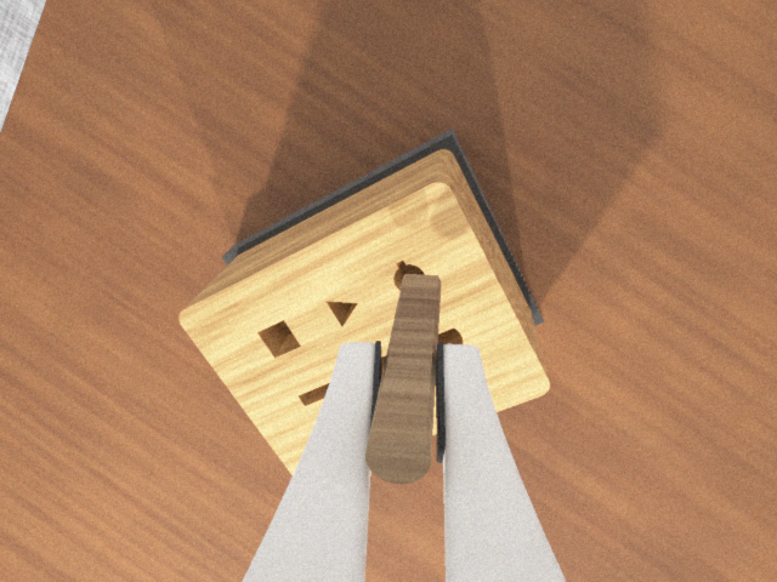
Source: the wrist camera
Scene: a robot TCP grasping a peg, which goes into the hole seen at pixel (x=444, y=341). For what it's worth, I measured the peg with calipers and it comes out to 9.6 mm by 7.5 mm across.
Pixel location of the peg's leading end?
x=421, y=284
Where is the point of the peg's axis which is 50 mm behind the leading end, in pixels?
x=404, y=410
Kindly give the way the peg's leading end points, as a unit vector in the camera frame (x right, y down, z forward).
[0.11, -0.42, 0.90]
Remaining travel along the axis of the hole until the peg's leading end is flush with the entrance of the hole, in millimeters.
10.3 mm
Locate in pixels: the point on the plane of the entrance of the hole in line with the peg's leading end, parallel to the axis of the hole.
x=423, y=269
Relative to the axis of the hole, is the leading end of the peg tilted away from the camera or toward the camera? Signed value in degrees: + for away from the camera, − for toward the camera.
-0.7
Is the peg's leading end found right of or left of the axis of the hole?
Left
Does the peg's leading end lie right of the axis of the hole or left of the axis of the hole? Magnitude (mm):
Left, 7.4 mm
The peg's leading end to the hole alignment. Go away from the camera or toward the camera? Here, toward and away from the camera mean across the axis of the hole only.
Away
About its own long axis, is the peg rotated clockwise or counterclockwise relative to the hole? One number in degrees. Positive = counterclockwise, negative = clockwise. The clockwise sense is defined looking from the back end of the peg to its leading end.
-29.2
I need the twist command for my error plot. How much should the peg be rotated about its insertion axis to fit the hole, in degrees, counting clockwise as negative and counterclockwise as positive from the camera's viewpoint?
29.2°
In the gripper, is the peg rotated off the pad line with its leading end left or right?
Right
